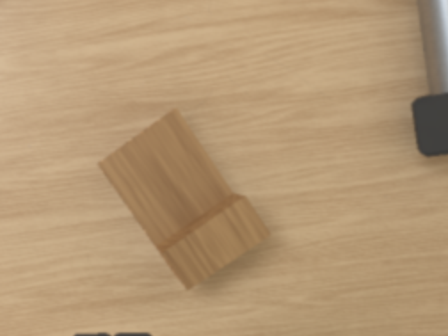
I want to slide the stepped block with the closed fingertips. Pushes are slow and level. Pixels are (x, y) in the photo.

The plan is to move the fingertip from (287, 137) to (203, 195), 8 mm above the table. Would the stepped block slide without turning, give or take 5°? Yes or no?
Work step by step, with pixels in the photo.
In the photo, it goes mostly left.
The center of mass is at (187, 210).
The push's line passes through the center of mass.
Pushing left, through the center of mass, slides it with almost no turn.
Answer: Yes
